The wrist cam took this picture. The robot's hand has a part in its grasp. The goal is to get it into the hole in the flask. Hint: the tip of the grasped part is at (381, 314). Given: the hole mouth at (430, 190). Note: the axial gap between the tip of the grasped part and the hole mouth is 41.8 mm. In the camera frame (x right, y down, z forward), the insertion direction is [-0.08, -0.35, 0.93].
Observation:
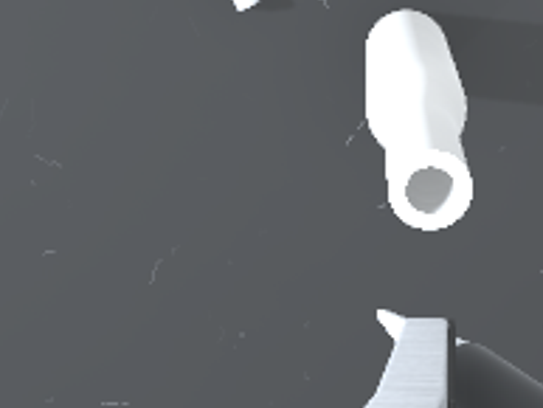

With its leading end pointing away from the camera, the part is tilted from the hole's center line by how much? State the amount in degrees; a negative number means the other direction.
11
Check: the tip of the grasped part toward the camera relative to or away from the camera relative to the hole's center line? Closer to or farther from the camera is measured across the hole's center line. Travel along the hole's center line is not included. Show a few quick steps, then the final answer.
Leading end at (381, 314), hole at (430, 190)
Gap along the axis ≈ 41.8 mm
Pushed straight in, it lands at (378, 218)
Its miss has a component of 23.0 px away from the camera
Scale that way ≈ 4.7 px/mm
Offset = 23.0 / 4.7 = 4.9 mm
Answer: away
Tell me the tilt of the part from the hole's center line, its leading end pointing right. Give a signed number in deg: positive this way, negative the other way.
-18
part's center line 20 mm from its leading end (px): (423, 345)
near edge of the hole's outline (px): (428, 166)
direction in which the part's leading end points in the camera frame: [-0.37, -0.13, 0.92]
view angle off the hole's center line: 20°
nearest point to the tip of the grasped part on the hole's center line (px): (445, 280)
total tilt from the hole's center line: 21°
